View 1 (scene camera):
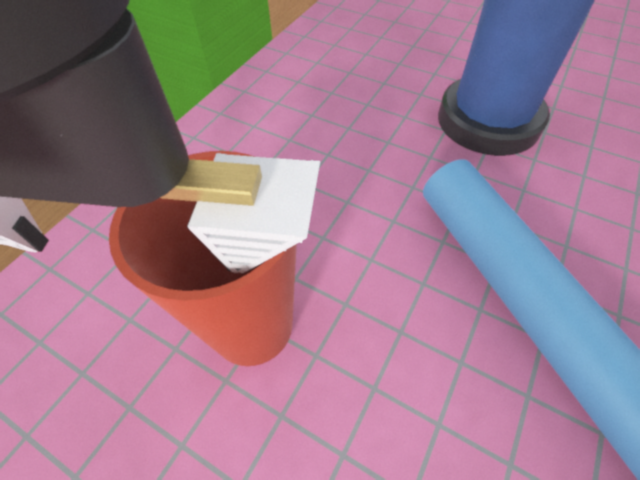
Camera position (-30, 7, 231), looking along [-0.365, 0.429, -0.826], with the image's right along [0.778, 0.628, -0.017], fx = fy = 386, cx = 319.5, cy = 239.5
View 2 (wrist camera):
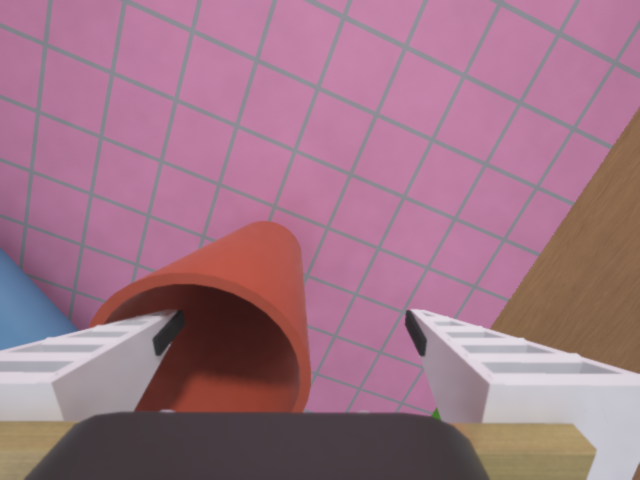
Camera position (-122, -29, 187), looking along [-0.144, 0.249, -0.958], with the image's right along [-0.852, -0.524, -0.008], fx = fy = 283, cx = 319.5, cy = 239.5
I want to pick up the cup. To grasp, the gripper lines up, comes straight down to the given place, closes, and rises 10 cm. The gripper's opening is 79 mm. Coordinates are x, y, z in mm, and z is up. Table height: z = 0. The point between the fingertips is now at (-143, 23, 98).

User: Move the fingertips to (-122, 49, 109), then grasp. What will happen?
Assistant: It's held firmly, and lifts cleanly.

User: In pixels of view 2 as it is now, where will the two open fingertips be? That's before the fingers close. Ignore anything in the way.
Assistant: (81, 362) and (317, 363)
